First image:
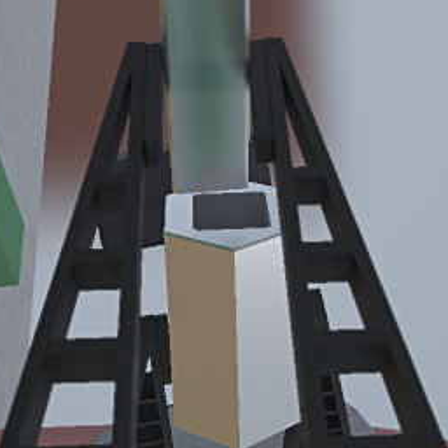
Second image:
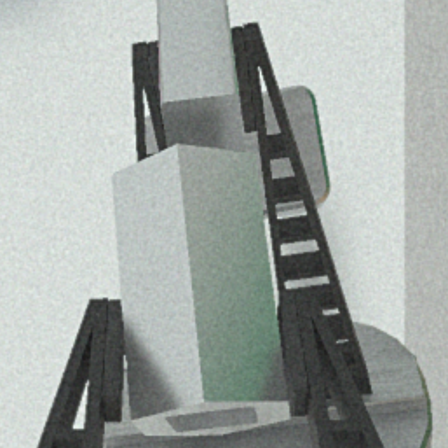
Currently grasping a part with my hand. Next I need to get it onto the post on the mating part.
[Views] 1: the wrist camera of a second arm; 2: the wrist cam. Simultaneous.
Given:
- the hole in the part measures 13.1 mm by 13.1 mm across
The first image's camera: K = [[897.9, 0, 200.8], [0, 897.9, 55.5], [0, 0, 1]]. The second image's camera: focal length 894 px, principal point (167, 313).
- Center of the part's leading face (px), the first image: (230, 210)
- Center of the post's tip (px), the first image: (208, 164)
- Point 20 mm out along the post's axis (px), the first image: (210, 240)
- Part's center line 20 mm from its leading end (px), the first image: (233, 309)
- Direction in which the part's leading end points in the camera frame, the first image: [-0.04, -0.95, -0.32]
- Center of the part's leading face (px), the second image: (187, 181)
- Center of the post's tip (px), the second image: (203, 128)
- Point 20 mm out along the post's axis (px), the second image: (210, 216)
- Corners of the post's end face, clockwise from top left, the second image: (159, 102), (239, 93), (243, 153), (169, 162)
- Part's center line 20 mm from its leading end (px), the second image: (200, 296)
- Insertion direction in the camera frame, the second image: [-0.03, -0.79, 0.62]
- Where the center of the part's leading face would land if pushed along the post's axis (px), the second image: (185, 150)
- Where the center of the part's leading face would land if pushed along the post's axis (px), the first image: (230, 180)
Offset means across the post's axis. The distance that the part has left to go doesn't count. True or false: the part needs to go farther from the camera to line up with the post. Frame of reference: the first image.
True
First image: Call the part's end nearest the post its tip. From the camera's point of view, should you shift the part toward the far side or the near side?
The far side
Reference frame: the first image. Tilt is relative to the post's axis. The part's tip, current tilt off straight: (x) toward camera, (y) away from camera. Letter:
y
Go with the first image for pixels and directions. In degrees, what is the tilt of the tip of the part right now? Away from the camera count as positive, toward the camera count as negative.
+20°
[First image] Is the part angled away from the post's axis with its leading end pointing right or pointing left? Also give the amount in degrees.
0°
